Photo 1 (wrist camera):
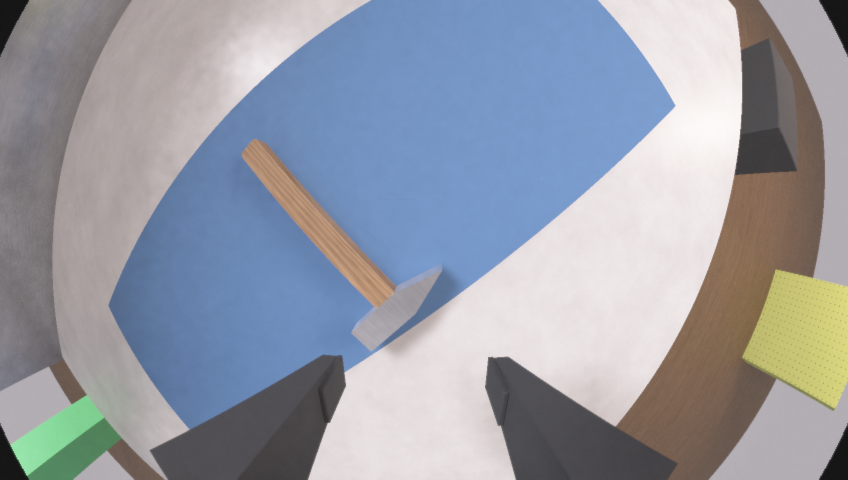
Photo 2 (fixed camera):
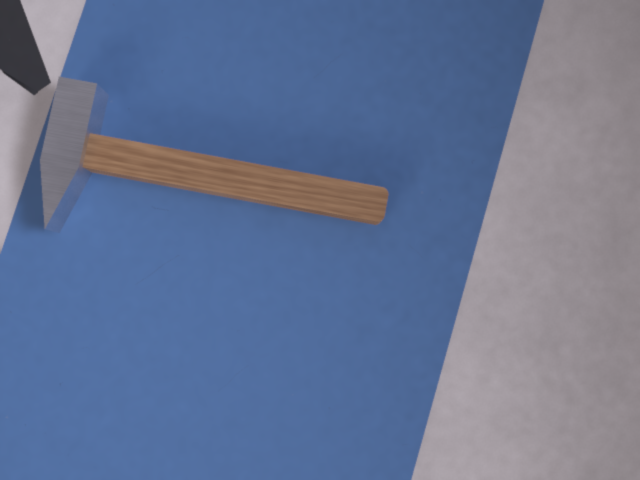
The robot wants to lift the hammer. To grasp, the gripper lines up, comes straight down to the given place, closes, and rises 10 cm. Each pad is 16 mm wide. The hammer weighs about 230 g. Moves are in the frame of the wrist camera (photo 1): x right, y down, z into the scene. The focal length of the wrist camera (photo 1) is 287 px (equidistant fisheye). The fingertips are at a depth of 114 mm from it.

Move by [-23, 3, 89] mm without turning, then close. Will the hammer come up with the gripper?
Yes
